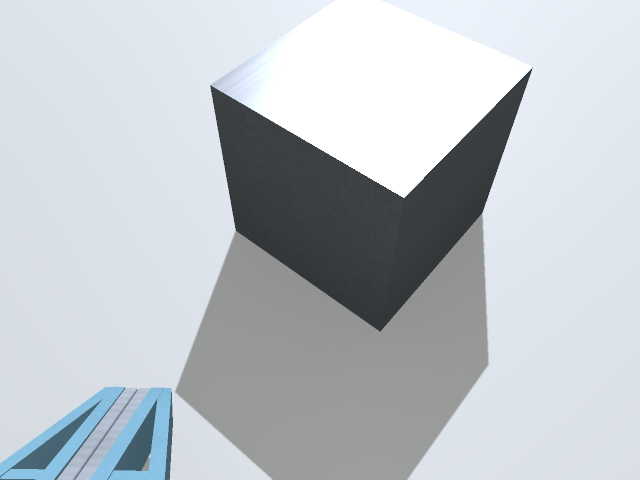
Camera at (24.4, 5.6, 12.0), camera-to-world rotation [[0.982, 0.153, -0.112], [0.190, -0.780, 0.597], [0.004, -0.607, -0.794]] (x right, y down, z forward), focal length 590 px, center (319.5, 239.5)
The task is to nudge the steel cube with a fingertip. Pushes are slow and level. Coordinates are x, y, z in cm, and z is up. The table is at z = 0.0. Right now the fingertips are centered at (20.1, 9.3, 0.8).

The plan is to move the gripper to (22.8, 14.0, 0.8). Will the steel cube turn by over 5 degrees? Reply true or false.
false

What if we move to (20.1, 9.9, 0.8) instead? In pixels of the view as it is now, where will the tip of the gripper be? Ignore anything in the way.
(150, 377)

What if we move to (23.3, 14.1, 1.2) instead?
(340, 230)
